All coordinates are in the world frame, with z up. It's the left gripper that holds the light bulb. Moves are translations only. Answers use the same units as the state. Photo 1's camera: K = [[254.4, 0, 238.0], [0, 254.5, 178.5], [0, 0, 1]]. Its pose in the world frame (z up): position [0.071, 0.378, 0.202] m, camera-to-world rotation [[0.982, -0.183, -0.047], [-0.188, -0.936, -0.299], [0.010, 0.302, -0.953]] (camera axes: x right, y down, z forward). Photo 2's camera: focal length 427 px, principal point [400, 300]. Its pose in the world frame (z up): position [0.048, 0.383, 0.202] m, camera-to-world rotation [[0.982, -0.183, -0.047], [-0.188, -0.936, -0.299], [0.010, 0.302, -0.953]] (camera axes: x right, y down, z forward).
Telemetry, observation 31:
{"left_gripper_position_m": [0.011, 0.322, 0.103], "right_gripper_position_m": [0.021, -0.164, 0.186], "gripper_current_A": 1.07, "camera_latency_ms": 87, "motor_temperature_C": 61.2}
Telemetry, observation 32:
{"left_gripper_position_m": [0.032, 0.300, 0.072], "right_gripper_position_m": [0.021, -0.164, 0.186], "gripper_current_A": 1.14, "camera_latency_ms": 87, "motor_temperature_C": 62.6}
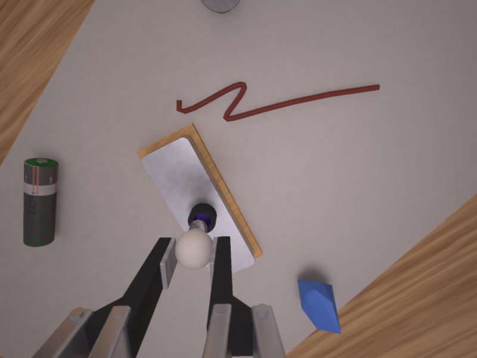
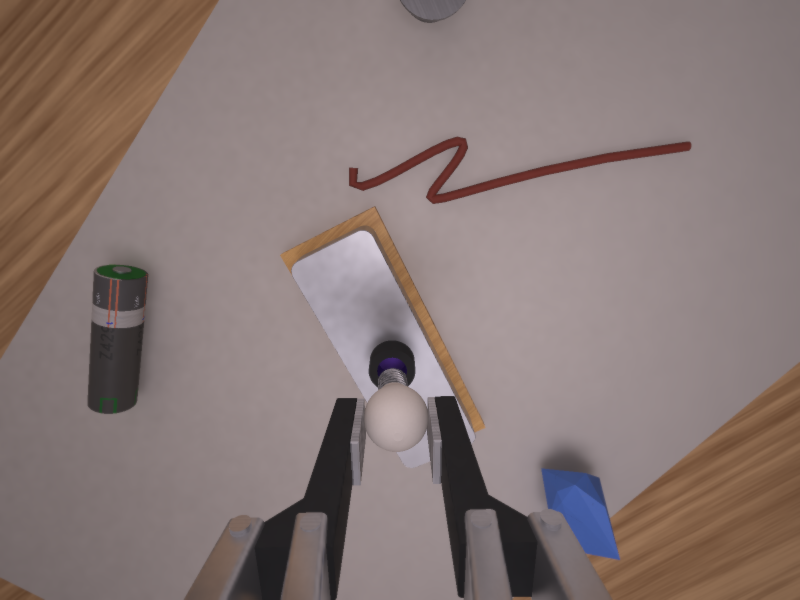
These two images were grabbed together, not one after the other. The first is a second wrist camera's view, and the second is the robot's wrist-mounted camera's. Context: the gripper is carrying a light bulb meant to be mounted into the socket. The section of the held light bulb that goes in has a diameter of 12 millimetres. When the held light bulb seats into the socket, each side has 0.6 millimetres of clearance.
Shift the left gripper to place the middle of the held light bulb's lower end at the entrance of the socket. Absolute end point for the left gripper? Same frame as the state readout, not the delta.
[0.031, 0.295, 0.053]
